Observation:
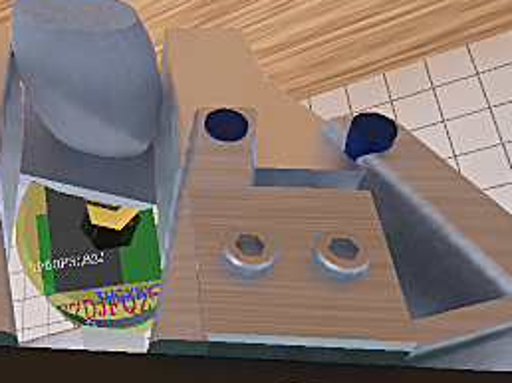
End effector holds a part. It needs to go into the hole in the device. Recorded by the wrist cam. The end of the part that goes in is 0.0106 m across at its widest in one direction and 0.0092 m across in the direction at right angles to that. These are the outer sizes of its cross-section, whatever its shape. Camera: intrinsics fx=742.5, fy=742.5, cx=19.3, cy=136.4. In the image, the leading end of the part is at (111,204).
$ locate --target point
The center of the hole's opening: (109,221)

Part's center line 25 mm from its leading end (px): (101,150)
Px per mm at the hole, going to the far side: 4.8
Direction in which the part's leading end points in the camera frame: [0.18, 0.42, 0.89]
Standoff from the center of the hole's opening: 10.3 mm
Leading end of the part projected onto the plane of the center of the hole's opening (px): (117,220)
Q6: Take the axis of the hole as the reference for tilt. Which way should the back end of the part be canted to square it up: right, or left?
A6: It should be canted left.
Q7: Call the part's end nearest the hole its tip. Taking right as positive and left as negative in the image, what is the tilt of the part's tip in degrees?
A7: -3°
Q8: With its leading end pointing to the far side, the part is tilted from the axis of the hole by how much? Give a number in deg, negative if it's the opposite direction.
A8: -1
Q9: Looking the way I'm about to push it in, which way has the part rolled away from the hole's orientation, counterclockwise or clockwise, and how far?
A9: Clockwise, 22°.
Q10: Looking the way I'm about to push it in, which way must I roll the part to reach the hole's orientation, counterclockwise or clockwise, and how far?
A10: Counterclockwise, 22°.
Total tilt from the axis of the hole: 3 deg
